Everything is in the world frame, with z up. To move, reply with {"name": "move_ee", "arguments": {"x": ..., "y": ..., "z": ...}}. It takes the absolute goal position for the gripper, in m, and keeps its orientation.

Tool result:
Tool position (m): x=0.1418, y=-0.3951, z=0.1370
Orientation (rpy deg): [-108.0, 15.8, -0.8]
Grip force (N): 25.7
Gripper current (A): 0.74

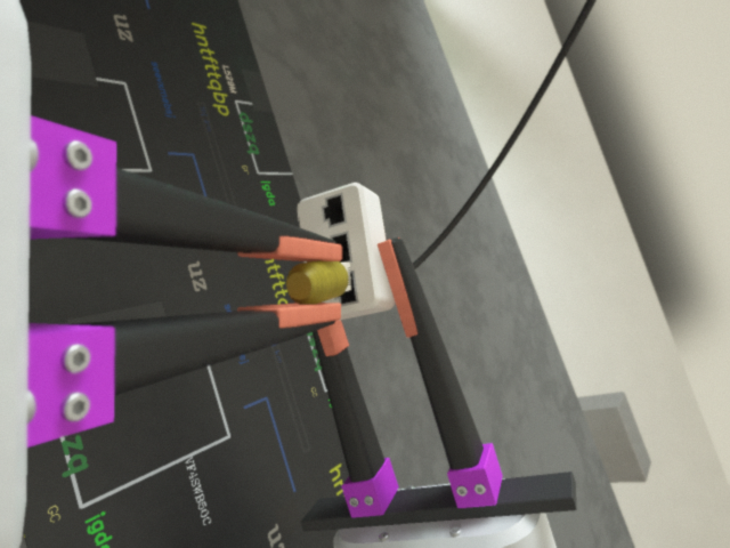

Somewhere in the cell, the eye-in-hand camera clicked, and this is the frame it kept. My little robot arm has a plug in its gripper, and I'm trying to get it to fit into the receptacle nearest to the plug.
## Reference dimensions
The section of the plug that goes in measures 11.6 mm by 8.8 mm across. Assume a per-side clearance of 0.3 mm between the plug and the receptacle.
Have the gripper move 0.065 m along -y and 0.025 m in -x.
{"name": "move_ee", "arguments": {"x": 0.1168, "y": -0.4601, "z": 0.1370}}
